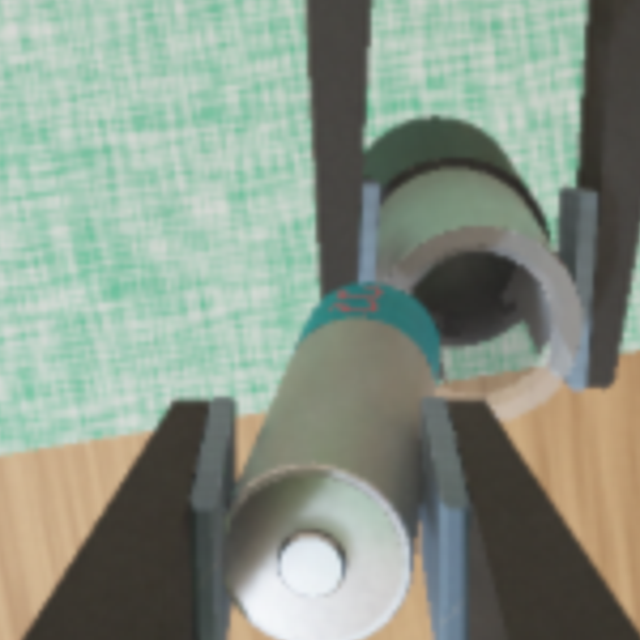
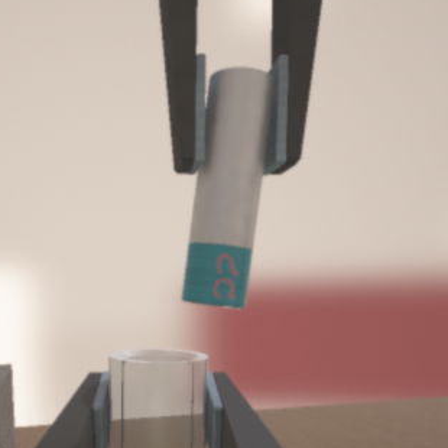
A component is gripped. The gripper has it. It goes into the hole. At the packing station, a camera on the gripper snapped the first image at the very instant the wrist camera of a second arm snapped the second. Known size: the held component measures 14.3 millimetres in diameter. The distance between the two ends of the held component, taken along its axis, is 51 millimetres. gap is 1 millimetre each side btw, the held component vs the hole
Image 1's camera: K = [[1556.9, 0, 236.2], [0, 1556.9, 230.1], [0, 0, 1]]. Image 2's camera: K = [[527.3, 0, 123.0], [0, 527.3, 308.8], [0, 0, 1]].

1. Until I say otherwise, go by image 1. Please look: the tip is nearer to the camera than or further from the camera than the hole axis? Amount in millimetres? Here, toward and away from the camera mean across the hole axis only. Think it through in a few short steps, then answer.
Image 1: tip at (370, 348), hole at (478, 326)
Image 2: tip at (212, 305), hole at (157, 355)
Let g be the gap along the axis, d the offset away from image 1's camera, and s the offset to the right in image 1
s ≈ -11.6 mm
In image 1 it looks -1.3 mm out along the axis: 0.3 g + 0.95 d + 0.11 s = -1.3
In image 2 it looks 11.4 mm out along the axis: 0.99 g + 0.14 d - 0.04 s = 11.4
Solving: g = 11.6 mm, d = -3.7 mm
Answer: 3.7 mm nearer

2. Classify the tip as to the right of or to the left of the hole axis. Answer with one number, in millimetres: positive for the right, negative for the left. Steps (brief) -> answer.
Tip at (370, 348), hole at (478, 326)
Gap along the axis ≈ 11.6 mm
Pushed straight in, it lands at (367, 317)
Its miss has a component of 106.3 px to the left
Scale that way ≈ 9.19 px/mm
Offset = 106.3 / 9.19 = 11.6 mm
Answer: -11.6

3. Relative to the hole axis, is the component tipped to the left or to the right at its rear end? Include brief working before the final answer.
Tip at (370, 348)
50 mm back along its center line: (312, 559)
If it were straight, that would be at (391, 557)
The difference has a component of 77.4 px to the left
At about 13.99 px/mm, that's 77.4 / 13.99 = 5.5 mm
Its rear end leans asin(5.5 / 50) = 6° that way, so its tip points to the right
Answer: left
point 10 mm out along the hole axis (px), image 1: (487, 354)
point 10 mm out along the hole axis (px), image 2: (158, 311)
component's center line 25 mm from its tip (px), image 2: (227, 193)
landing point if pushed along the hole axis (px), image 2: (211, 356)
